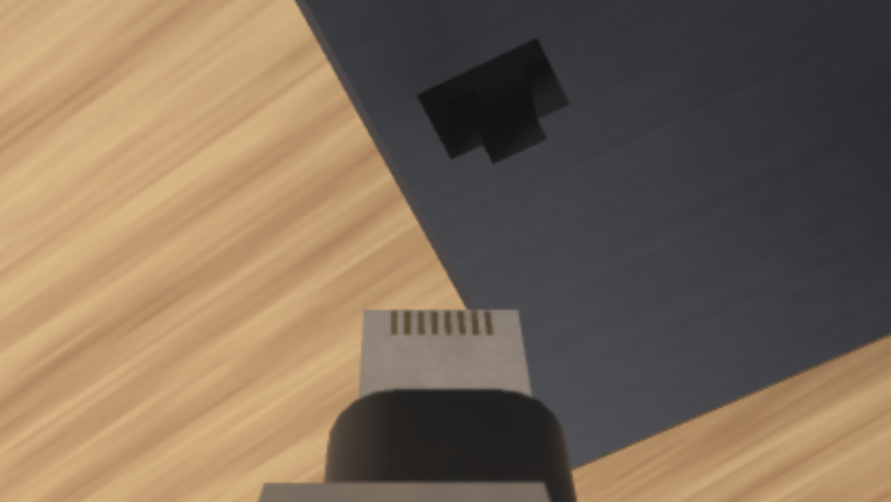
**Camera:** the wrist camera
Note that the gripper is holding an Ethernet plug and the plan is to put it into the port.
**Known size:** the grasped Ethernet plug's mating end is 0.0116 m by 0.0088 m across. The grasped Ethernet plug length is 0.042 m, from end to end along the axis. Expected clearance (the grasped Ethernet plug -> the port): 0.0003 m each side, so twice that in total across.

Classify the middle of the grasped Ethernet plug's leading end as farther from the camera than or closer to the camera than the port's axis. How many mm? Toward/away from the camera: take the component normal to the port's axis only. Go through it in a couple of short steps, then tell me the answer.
Tip at (440, 346), port at (493, 99)
Gap along the axis ≈ 25.9 mm
Pushed straight in, it lands at (433, 201)
Its miss has a component of 95.2 px farther from the camera
Scale that way ≈ 9.89 px/mm
Offset = 95.2 / 9.89 = 9.6 mm
Answer: Farther, 9.6 mm
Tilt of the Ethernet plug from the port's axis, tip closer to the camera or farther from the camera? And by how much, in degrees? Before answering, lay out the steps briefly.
If it were straight, the Ethernet plug would be seen about 31° from end-on
It's seen about 31° from end-on
Its tail end leans 31 - 31 = 0°
Answer: 0°
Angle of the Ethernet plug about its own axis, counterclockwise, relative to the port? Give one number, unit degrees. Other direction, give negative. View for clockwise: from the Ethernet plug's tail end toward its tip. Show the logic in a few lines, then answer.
Across its tip, its midline runs from (363, 346) to (516, 346)
Matched to the port, that would run from (372, 376) to (508, 315)
So it's rolled about 27° clockwise
Answer: -27
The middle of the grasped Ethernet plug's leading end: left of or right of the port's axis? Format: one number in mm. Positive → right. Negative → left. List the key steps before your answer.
Tip at (440, 346), port at (493, 99)
Gap along the axis ≈ 25.9 mm
Pushed straight in, it lands at (433, 201)
Its miss has a component of 70.9 px left
Scale that way ≈ 10.71 px/mm
Offset = 70.9 / 10.71 = 6.6 mm
Answer: -6.6
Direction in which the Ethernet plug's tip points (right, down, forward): [0.00, -0.32, 0.95]
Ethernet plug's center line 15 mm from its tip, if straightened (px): (445, 466)
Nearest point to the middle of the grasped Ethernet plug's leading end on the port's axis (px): (515, 223)
